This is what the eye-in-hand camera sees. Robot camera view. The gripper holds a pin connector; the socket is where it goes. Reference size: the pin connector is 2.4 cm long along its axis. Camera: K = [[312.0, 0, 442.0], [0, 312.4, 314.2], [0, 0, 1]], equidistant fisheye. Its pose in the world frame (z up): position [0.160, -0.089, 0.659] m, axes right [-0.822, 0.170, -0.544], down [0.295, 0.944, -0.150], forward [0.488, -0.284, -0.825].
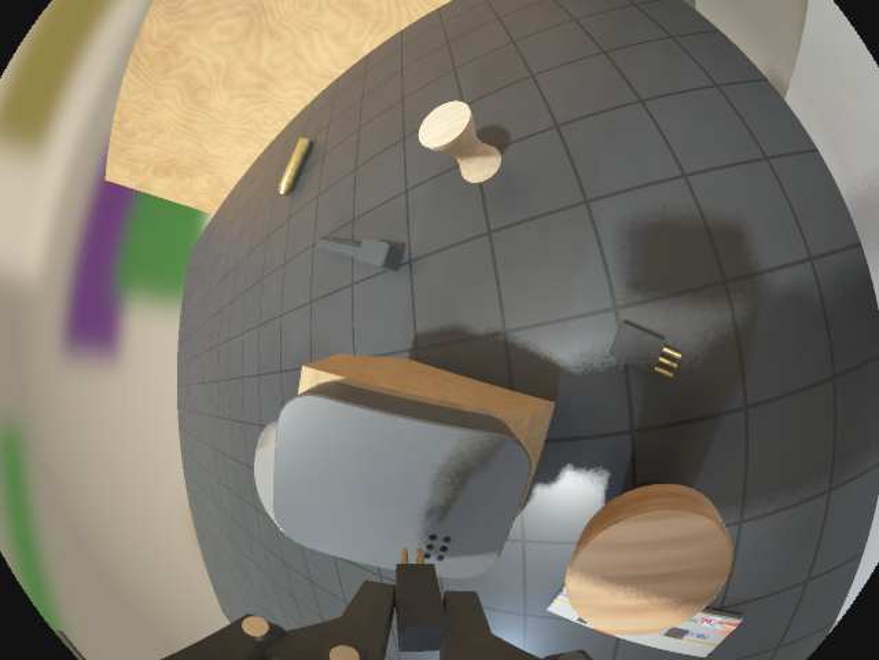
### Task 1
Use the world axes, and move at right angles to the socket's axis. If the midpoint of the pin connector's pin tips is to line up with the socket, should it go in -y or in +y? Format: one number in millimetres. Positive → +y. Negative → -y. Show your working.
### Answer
Move right ≈ 6.3 mm, along [-0.79, 0.20, -0.58]
Move away from the camera ≈ 0.6 mm, along [0.31, 0.94, -0.11]
y: 6.3 × 0.2 + 0.6 × 0.94 = 1.8 mm
=> 1.8

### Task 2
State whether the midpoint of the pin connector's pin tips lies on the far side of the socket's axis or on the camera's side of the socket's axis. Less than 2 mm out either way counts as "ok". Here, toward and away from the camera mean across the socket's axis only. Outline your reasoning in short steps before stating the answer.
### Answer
Tip at (411, 559), socket at (437, 548)
Gap along the axis ≈ 5.3 mm
Pushed straight in, it lands at (412, 545)
Its miss has a component of 1.7 px towards the camera
Scale that way ≈ 2.74 px/mm
Offset = 1.7 / 2.74 = 0.6 mm
=> ok

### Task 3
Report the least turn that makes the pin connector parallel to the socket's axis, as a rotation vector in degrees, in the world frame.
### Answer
[4, 6, 0]

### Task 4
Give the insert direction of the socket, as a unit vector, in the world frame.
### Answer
[0.53, -0.26, -0.81]

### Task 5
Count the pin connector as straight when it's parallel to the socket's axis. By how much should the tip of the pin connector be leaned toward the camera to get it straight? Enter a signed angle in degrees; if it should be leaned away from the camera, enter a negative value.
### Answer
-2°

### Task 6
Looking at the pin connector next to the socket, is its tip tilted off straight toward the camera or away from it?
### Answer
Its tip is tilted off toward the camera.

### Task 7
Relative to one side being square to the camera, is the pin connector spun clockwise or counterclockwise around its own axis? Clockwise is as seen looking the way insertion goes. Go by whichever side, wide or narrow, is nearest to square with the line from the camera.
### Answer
Clockwise

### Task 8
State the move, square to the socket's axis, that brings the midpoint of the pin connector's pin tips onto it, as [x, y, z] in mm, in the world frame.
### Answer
[-4.8, 1.8, -3.7]

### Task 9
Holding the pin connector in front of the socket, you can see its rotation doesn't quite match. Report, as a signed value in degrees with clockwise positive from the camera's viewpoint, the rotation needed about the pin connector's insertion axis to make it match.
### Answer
+7 degrees
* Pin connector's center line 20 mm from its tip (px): (419, 623)
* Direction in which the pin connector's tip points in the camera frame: [-0.16, -0.01, 0.99]
